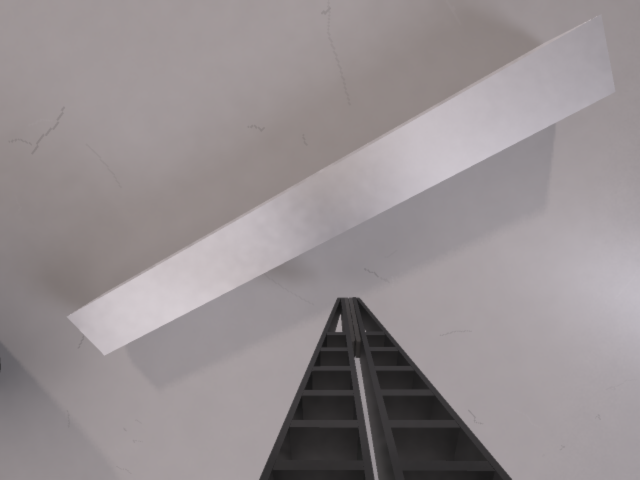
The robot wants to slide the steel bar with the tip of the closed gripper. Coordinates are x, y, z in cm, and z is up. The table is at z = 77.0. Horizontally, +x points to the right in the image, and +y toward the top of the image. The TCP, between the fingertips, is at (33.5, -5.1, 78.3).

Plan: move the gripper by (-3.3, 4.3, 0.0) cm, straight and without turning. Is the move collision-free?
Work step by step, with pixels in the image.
Path of the gripper's tip: (348, 304) to (268, 207)
Height above the table: 1.3 cm to 1.3 cm
After 2.6 cm, a finger hits the steel bar at (293, 257).
Answer: No.
